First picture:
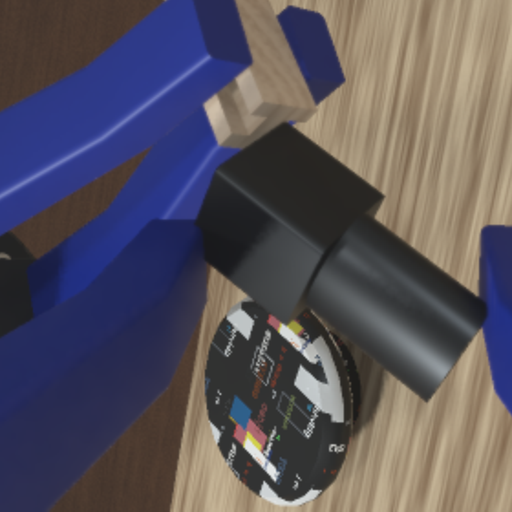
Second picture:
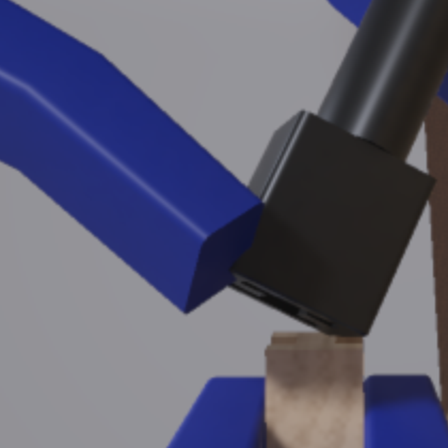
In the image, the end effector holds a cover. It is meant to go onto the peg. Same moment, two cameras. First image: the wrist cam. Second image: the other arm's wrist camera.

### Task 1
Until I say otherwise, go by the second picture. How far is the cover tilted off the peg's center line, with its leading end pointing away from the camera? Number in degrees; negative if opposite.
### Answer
-16
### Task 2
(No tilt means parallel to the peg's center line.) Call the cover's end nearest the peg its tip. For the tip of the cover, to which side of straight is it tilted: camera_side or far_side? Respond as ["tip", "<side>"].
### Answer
["tip", "camera_side"]
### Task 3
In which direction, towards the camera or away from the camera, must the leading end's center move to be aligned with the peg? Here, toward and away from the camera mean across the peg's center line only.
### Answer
away
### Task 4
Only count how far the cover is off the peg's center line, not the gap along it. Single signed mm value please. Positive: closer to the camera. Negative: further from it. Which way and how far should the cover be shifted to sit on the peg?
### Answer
-6.6
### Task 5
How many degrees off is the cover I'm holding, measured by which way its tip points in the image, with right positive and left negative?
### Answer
-26°
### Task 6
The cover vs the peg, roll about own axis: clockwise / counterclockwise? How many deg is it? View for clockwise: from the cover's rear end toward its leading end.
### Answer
14° counterclockwise
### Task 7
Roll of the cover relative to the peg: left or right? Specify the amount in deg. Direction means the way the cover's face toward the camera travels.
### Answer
14° right
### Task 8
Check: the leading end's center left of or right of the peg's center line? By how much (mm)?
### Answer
3.8 mm left
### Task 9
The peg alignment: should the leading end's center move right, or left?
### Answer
right
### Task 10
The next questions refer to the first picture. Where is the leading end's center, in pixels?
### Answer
[236, 181]
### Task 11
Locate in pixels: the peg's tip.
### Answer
[269, 128]
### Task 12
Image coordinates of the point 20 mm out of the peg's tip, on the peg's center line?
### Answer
[316, 243]
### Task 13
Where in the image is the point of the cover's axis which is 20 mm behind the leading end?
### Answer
[342, 264]
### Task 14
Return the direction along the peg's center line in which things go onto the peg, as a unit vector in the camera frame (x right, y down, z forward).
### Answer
[-0.40, -0.78, 0.48]
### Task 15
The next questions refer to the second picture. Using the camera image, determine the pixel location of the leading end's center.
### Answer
[282, 305]
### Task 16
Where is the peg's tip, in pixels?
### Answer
[316, 340]
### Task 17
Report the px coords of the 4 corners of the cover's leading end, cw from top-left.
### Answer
[202, 275], [225, 268], [369, 338], [330, 337]
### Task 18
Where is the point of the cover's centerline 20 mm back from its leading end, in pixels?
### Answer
[355, 147]
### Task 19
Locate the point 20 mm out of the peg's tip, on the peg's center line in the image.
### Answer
[313, 170]
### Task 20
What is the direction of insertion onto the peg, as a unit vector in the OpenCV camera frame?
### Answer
[0.01, 1.00, 0.04]
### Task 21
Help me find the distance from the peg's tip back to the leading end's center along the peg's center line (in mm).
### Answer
5.3
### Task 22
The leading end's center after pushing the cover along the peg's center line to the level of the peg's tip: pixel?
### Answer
[282, 352]
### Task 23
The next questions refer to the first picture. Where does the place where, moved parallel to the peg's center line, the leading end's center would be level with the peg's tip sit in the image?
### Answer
[225, 152]
